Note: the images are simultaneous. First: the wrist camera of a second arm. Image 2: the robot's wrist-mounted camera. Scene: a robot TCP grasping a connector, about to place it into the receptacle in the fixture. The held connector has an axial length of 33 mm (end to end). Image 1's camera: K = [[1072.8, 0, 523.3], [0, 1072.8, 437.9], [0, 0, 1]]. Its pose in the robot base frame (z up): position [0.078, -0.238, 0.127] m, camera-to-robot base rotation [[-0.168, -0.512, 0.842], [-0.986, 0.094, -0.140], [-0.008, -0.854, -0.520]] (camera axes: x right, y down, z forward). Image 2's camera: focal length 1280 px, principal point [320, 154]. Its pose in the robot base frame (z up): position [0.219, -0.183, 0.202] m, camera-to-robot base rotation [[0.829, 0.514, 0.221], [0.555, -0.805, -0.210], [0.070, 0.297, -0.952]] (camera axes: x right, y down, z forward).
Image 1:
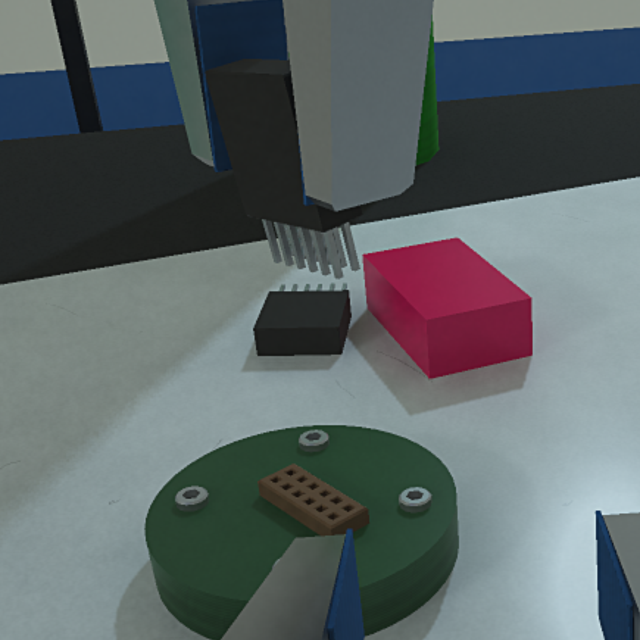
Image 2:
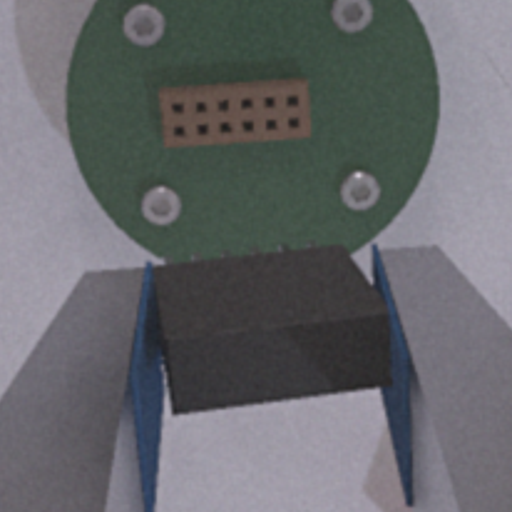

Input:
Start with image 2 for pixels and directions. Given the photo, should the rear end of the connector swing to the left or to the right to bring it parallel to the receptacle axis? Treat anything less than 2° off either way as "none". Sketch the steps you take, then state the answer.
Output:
Leading end at [241, 265]
30 mm back along its center line: [278, 353]
If it were straight, that would be at [244, 381]
The difference has a component of 34.2 px to the right
At about 10.11 px/mm, that's 34.2 / 10.11 = 3.4 mm
Its rear end leans asin(3.4 / 30) = 7° that way, so its leading end points to the left
So: Left
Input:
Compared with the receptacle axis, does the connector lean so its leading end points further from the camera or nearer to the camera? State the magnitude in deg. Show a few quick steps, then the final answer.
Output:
Leading end at [241, 265]
30 mm back along its center line: [278, 353]
If it were straight, that would be at [244, 381]
The difference has a component of 25.2 px nearer to the camera
At about 9.19 px/mm, that's 25.2 / 9.19 = 2.7 mm
Its rear end leans asin(2.7 / 30) = 5° that way, so its leading end points further from the camera
So: 5° further
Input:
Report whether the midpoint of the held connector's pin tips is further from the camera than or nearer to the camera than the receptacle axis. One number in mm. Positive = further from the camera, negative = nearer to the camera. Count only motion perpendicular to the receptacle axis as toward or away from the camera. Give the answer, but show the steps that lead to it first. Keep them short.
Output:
Image 2: leading end at [241, 265], receptacle at [235, 116]
Image 1: leading end at [316, 265], receptacle at [311, 493]
Let g be the gap along the axis, d the offset away from image 2's camera, and s the offset to the right in image 2
s ≈ 0.2 mm
In image 2 it looks 18.1 mm out along the axis: 0.27 g + 0.96 d = 18.1
In image 1 it looks 38.0 mm out along the axis: 0.83 g + 0.28 d + 0.48 s = 38.0
Solving: g = 43.4 mm, d = 6.6 mm
So: 6.6
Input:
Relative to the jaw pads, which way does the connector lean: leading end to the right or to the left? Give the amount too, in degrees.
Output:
7° left
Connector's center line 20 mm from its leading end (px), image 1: [285, 148]
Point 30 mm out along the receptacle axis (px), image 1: [292, 348]
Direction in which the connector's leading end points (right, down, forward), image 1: [0.15, 0.85, 0.50]
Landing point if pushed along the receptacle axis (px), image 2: [238, 158]
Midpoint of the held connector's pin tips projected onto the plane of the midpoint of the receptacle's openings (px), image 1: [340, 478]
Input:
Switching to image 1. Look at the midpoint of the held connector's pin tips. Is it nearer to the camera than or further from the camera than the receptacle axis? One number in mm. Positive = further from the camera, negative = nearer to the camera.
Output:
3.6
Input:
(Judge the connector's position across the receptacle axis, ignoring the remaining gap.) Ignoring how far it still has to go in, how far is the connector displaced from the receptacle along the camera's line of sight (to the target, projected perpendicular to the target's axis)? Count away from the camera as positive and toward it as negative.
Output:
+3.6 mm
